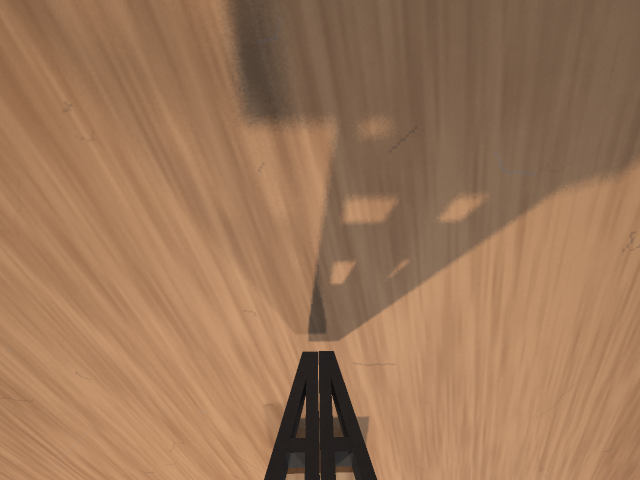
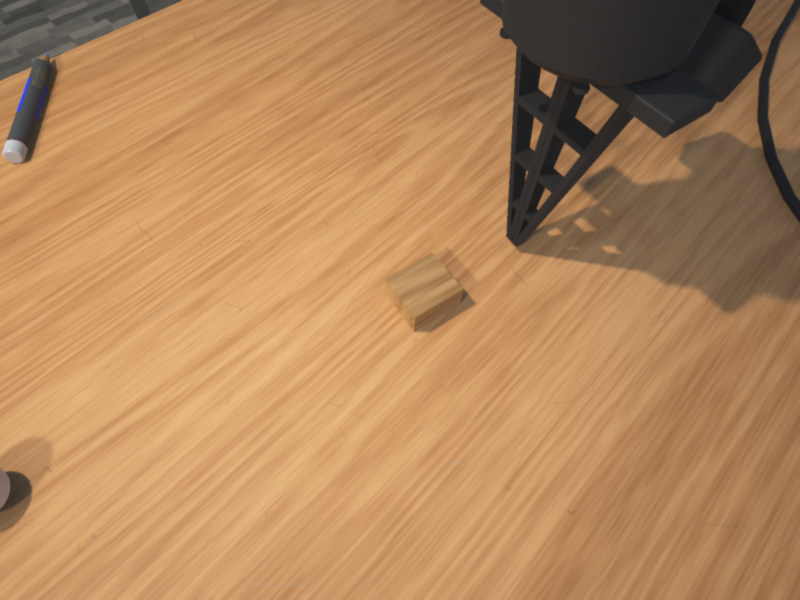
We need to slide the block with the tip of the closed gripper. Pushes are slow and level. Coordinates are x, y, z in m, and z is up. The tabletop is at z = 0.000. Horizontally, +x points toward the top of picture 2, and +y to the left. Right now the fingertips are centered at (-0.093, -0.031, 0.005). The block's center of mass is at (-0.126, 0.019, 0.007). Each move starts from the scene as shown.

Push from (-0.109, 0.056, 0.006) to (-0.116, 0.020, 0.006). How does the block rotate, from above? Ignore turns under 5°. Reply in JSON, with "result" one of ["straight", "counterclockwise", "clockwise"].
{"result": "clockwise"}

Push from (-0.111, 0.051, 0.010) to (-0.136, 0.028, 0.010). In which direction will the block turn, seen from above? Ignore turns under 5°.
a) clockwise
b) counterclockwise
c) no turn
b

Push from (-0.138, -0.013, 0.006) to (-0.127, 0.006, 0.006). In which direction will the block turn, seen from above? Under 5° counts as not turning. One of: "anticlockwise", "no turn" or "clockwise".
anticlockwise

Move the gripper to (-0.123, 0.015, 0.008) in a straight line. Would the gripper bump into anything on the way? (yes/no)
yes

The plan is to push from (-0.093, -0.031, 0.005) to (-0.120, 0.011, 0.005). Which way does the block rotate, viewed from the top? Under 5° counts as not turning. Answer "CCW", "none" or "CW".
none

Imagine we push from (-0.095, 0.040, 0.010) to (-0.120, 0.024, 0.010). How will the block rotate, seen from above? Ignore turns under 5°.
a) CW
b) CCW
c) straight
c

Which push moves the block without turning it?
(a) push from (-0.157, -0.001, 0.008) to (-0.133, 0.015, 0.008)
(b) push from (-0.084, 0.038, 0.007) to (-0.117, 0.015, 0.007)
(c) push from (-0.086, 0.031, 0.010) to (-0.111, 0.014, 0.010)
(a)

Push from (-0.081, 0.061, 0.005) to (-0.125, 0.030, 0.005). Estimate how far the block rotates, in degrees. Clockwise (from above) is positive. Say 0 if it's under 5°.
-19
